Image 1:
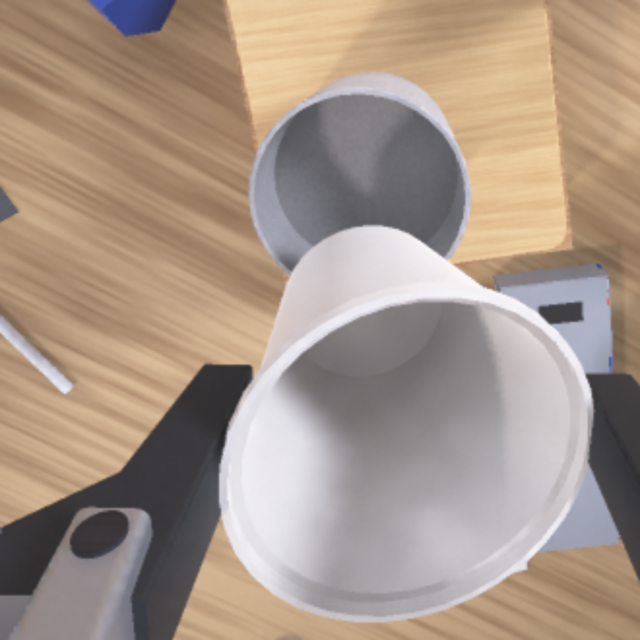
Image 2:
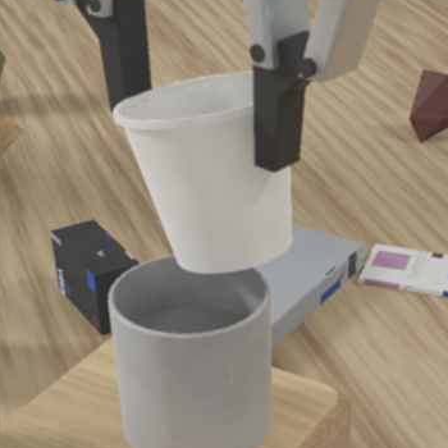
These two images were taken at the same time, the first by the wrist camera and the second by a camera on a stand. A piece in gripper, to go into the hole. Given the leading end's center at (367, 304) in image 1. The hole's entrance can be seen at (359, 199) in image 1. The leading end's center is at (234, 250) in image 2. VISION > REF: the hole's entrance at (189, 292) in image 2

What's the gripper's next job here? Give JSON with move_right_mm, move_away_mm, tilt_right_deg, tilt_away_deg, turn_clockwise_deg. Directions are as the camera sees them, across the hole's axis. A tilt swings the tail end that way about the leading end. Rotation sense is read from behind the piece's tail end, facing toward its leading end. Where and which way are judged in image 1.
{"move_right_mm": -5.4, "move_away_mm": -20.0, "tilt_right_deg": -12, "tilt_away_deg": 2, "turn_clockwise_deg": 0}
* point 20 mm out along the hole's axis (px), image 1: (350, 234)
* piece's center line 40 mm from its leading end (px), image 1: (411, 441)
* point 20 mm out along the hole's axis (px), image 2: (185, 227)
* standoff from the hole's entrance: 3.7 mm
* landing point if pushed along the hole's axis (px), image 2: (235, 261)
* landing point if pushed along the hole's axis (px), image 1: (368, 295)
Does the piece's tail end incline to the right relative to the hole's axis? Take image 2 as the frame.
no
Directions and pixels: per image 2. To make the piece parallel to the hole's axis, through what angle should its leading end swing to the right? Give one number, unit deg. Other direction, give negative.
-9
